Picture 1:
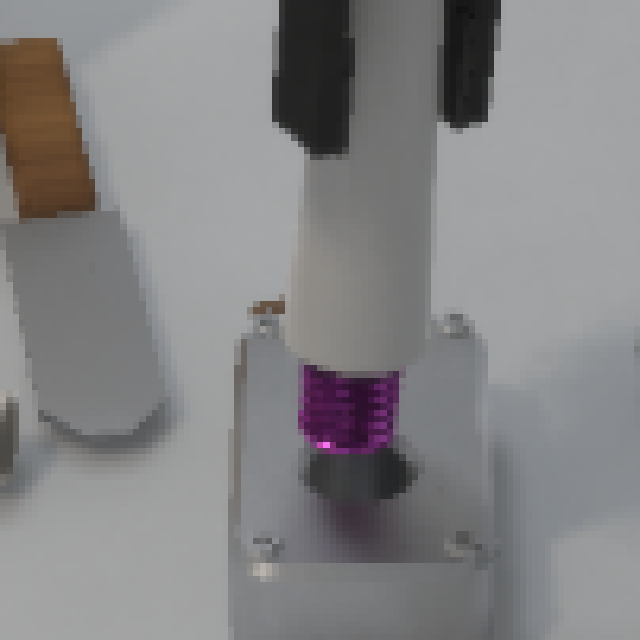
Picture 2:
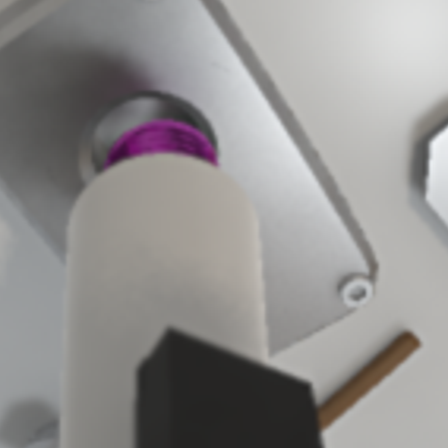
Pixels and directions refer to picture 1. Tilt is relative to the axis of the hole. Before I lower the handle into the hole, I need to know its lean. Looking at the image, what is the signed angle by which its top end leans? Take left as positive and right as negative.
-4°

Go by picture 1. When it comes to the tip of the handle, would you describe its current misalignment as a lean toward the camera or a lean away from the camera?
Toward

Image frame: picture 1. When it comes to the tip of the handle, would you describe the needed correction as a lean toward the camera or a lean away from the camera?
Away

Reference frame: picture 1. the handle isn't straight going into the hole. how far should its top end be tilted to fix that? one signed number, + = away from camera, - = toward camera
-3°

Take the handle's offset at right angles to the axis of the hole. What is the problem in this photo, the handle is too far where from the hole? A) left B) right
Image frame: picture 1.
A
